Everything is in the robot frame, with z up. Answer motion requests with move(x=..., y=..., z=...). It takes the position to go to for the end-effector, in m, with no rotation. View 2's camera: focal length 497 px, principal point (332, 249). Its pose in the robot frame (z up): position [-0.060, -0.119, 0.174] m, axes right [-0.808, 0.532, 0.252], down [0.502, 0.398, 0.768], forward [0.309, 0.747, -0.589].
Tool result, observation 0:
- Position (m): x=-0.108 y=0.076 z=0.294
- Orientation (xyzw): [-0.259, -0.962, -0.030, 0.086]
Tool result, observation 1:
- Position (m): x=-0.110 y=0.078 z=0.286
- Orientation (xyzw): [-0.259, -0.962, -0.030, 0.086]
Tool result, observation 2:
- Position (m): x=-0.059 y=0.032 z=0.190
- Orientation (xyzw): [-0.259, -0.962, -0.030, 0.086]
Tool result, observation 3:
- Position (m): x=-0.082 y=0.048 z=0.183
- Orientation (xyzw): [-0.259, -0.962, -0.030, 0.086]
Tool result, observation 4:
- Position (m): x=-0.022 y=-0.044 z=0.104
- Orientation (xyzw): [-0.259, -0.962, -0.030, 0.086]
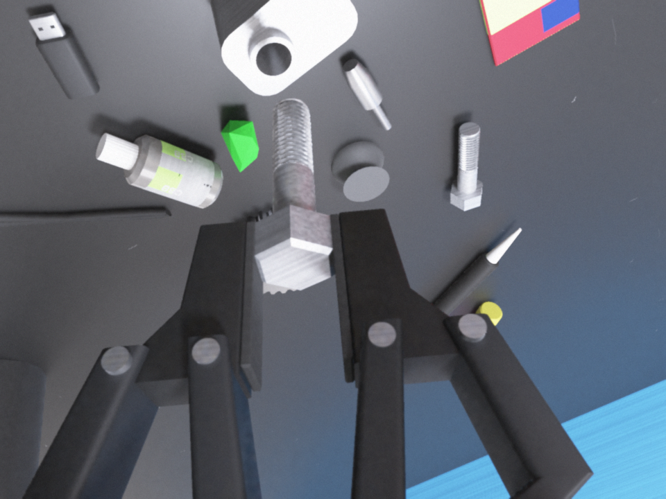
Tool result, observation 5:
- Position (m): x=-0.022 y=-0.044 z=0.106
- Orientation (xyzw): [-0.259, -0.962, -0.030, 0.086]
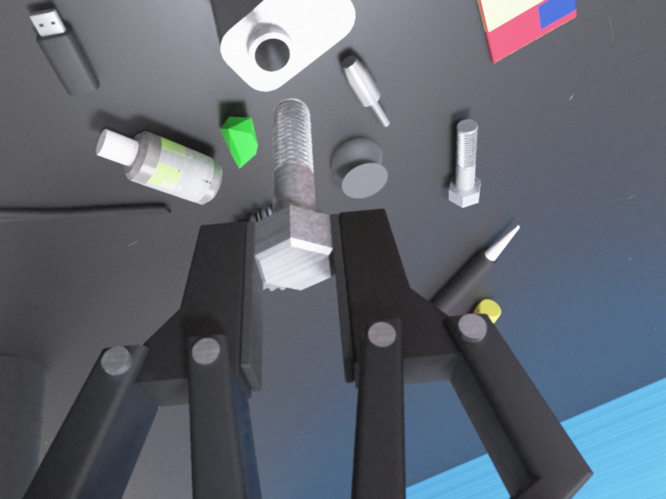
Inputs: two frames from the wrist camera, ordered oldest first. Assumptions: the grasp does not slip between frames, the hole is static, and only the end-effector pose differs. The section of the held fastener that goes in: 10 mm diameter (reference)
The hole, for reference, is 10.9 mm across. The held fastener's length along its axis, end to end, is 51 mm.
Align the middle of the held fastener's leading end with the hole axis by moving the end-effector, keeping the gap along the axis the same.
move(x=-0.022, y=-0.045, z=0.106)

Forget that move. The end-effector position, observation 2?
x=-0.059 y=0.032 z=0.190

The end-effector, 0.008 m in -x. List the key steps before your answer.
Now at x=-0.022 y=-0.044 z=0.106
Move by x=-0.008 y=0.000 z=0.000
x: -0.022 - 0.008 = -0.030
y: -0.044 + 0.000 = -0.044
z: 0.106 + 0.000 = 0.106
Answer: move(x=-0.030, y=-0.044, z=0.106)
